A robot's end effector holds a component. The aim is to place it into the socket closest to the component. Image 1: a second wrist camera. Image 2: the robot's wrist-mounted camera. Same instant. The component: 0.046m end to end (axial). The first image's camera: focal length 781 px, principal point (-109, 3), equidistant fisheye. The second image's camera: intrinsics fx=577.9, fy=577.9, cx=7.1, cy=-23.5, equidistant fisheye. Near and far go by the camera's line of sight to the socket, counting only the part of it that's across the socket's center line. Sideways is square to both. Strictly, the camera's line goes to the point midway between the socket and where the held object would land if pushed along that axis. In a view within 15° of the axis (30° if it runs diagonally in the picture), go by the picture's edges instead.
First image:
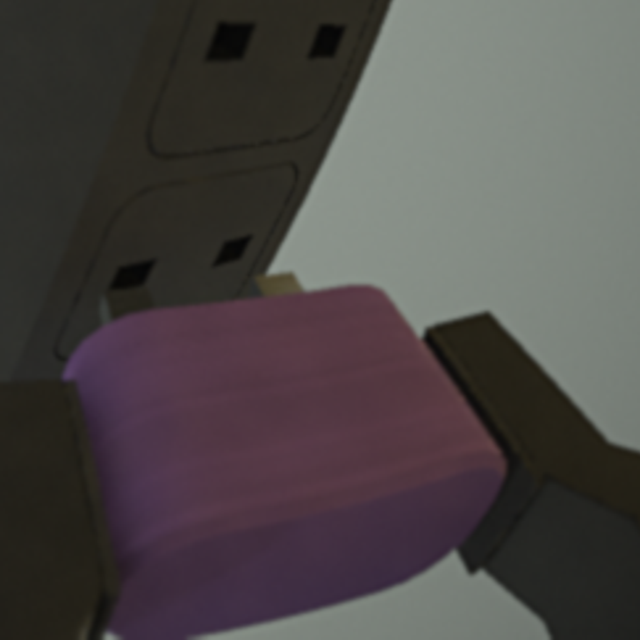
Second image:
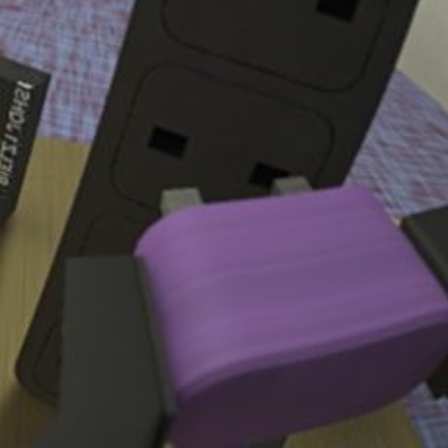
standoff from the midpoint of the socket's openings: 7.1 mm
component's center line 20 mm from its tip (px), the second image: (267, 265)
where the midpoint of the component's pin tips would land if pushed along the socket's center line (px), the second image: (237, 174)
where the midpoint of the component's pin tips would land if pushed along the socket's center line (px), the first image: (168, 260)

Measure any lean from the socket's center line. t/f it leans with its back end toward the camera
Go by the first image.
true

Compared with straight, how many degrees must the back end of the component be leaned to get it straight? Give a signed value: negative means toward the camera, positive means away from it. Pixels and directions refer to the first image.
+22.0°
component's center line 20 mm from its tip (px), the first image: (244, 391)
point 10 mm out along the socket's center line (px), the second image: (212, 184)
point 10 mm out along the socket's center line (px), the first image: (227, 305)
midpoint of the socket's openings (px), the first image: (185, 263)

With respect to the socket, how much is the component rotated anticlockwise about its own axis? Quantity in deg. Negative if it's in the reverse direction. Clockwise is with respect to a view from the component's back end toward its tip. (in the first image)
12.6

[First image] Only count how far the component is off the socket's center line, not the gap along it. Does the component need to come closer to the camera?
No.

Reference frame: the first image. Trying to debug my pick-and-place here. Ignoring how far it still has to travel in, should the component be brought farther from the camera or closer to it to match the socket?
Farther
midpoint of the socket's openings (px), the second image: (218, 160)
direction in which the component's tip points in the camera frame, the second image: [0.03, -0.31, 0.95]
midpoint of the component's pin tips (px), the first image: (198, 291)
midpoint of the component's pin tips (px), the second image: (234, 191)
